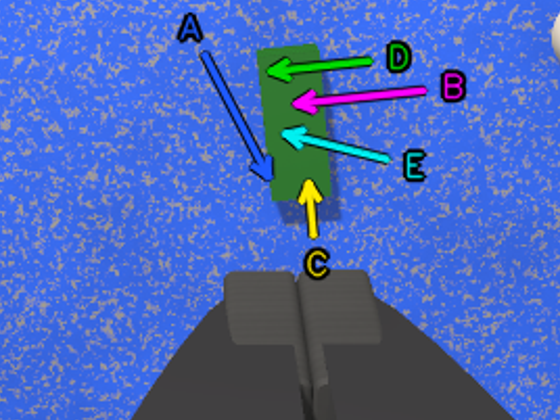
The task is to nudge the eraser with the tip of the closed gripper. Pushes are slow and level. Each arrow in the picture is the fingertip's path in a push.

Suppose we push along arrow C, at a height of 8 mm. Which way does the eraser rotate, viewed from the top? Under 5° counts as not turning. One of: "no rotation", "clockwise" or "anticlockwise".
no rotation
